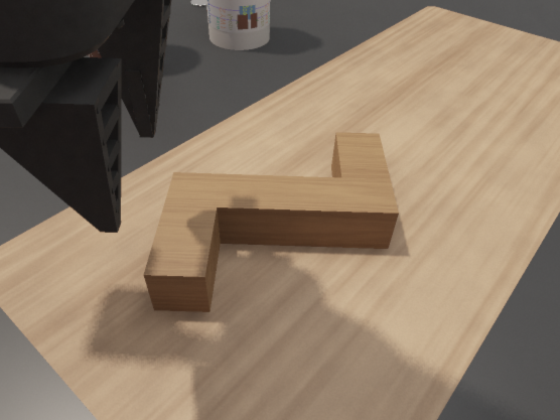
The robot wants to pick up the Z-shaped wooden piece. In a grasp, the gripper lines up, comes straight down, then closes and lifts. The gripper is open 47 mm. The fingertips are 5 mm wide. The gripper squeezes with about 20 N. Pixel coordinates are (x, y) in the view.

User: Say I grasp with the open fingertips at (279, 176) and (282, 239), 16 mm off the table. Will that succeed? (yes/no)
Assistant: yes
